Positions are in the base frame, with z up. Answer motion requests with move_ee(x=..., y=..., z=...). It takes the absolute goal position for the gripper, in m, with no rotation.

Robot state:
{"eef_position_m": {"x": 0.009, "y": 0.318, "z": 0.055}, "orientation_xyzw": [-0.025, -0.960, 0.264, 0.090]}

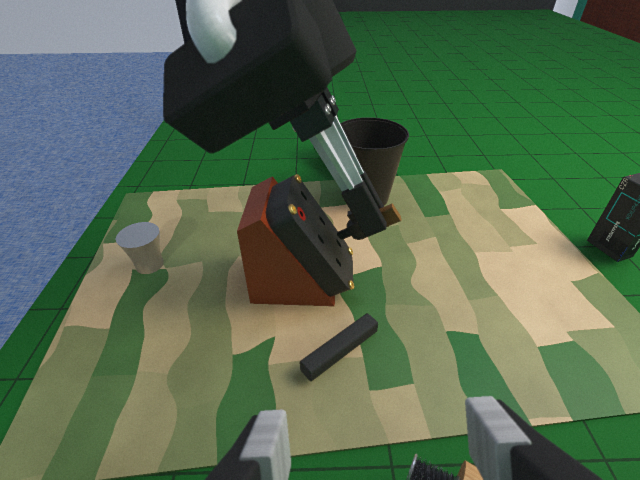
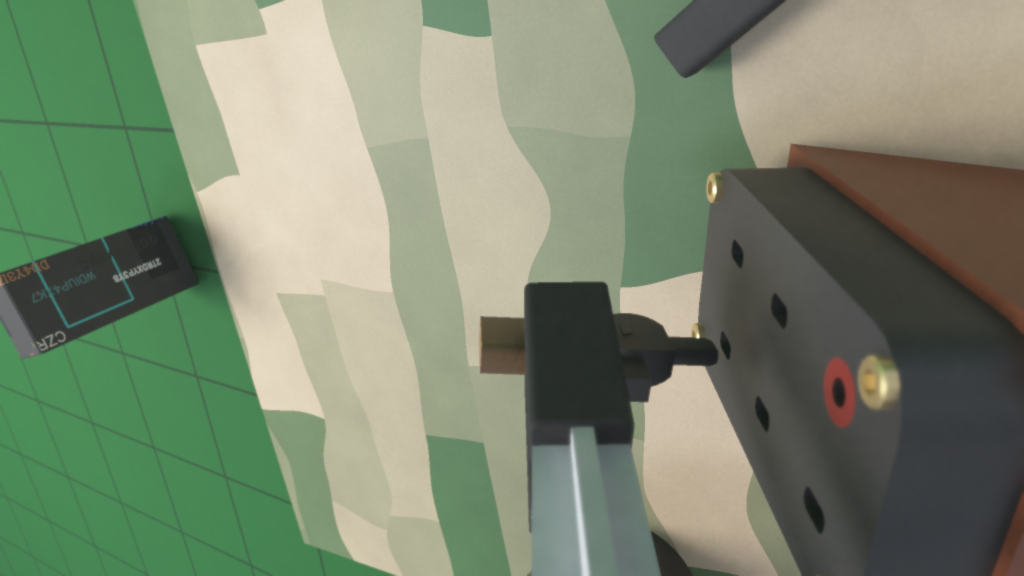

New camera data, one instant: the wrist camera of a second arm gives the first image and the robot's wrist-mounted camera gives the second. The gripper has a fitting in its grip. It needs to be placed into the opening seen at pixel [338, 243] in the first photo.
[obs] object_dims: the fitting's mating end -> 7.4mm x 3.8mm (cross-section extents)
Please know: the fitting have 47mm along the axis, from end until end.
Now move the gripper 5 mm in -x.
move_ee(x=0.004, y=0.318, z=0.055)
